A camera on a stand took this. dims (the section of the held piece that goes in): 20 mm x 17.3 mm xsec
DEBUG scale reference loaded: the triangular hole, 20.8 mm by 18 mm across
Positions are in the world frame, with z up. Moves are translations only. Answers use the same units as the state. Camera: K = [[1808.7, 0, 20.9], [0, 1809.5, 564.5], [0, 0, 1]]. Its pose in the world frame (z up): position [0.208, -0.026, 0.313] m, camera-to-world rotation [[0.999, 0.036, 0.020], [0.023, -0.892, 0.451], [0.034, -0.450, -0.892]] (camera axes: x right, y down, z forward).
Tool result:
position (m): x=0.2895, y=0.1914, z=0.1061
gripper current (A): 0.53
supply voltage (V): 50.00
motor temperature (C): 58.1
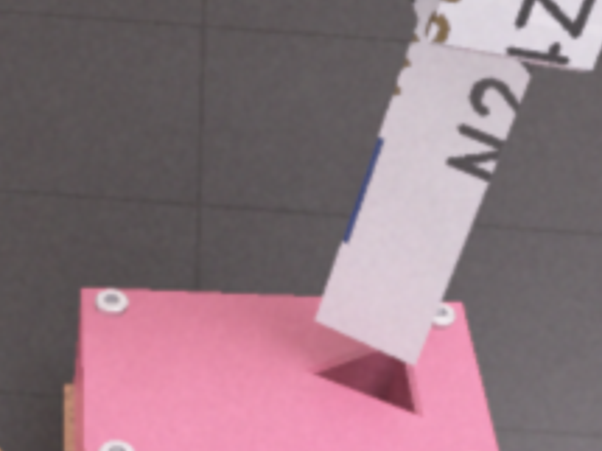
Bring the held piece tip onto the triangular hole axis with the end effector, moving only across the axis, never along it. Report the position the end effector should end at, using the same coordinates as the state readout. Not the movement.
x=0.2910, y=0.1891, z=0.1068
